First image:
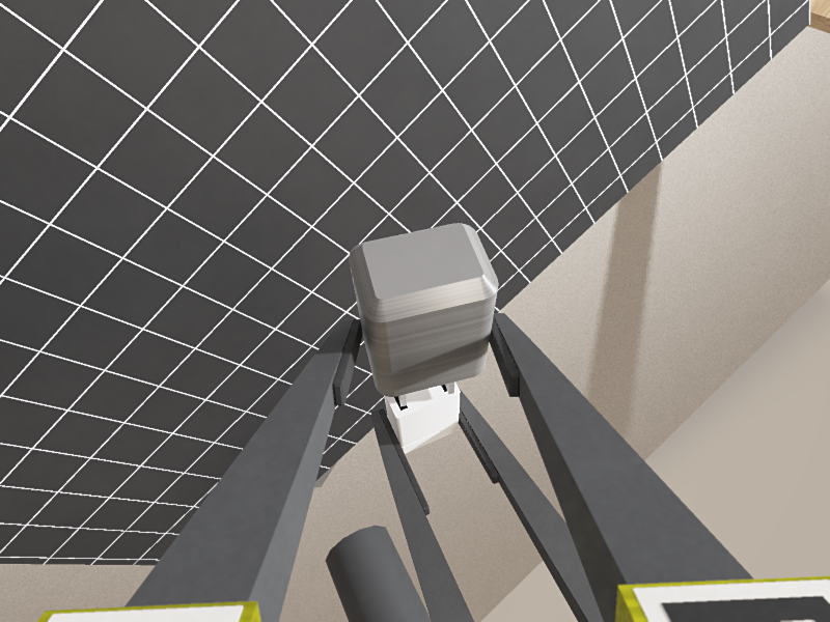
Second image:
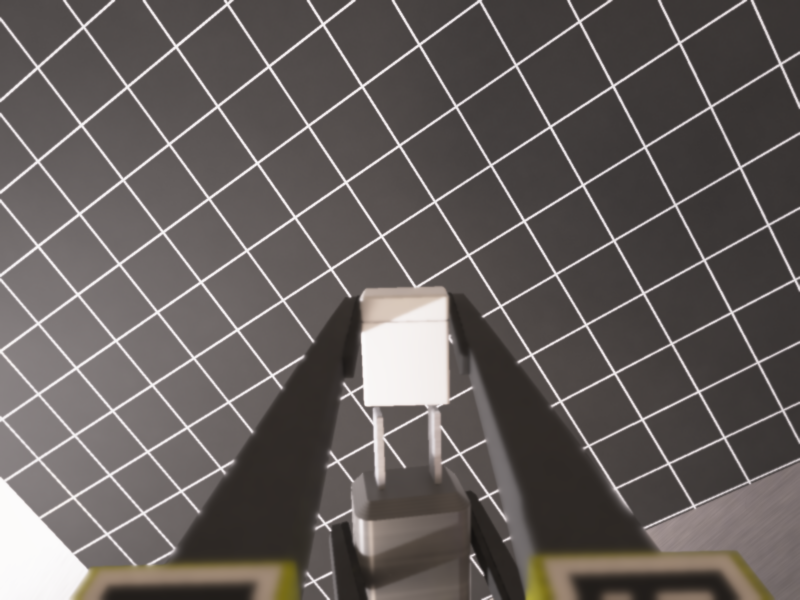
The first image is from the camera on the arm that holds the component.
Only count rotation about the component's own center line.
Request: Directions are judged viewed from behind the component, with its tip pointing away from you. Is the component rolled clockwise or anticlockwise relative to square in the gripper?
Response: Anticlockwise
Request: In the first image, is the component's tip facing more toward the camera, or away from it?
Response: Away
